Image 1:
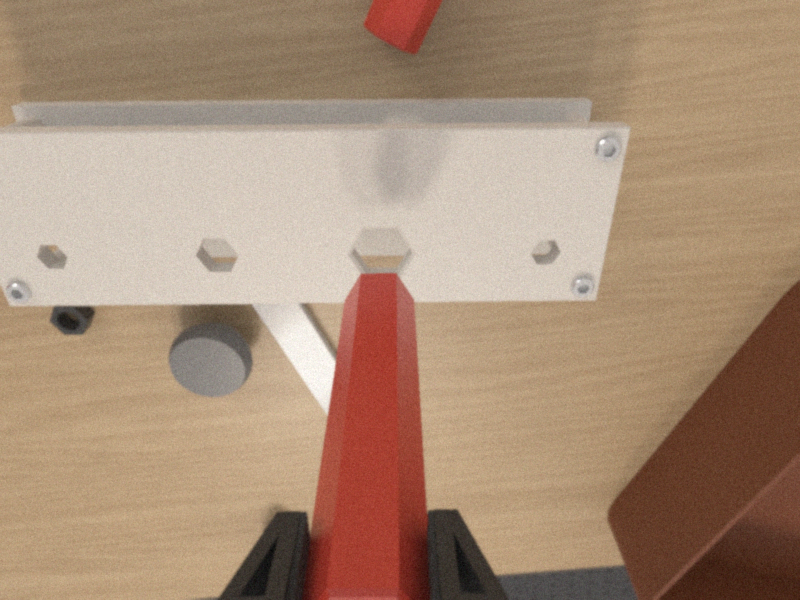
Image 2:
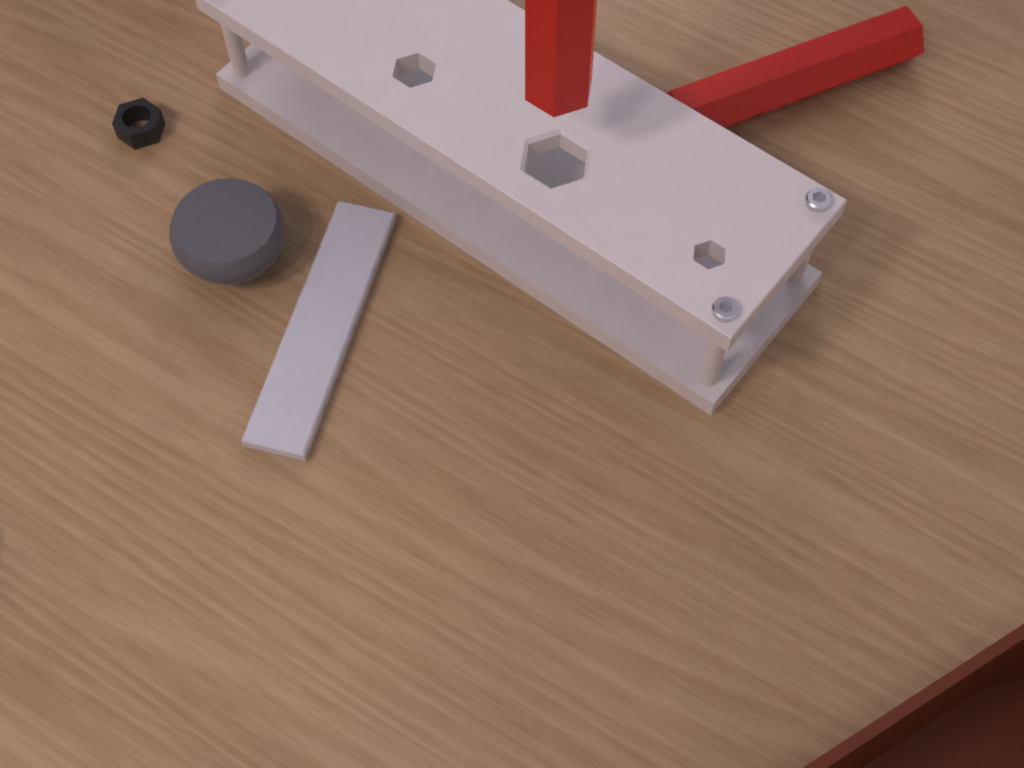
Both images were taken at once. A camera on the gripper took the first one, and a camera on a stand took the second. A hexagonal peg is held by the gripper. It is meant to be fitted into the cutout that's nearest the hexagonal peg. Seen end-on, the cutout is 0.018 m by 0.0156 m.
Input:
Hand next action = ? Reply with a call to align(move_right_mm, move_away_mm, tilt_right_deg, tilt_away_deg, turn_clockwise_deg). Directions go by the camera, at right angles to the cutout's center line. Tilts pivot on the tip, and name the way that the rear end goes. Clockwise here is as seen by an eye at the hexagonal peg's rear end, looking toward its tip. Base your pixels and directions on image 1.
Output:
align(0.1, 0.0, 0, 0, 0)
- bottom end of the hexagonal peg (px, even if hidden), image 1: (379, 298)
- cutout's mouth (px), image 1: (381, 254)
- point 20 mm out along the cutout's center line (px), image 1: (380, 287)
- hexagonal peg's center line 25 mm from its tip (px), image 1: (376, 357)
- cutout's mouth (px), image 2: (555, 158)
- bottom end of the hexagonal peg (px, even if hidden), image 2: (558, 91)
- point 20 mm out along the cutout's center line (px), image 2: (558, 107)
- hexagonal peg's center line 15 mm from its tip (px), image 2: (560, 48)
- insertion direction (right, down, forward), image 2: [0.00, 0.49, 0.87]
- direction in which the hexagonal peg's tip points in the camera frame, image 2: [0.00, 0.48, 0.88]
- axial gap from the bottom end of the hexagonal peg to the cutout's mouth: 25.9 mm
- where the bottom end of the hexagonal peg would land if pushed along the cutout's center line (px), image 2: (555, 158)
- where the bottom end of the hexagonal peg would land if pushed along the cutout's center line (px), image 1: (381, 253)
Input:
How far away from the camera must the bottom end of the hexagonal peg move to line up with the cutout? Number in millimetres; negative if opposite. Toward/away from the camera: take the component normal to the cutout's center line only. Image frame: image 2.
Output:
-0.1
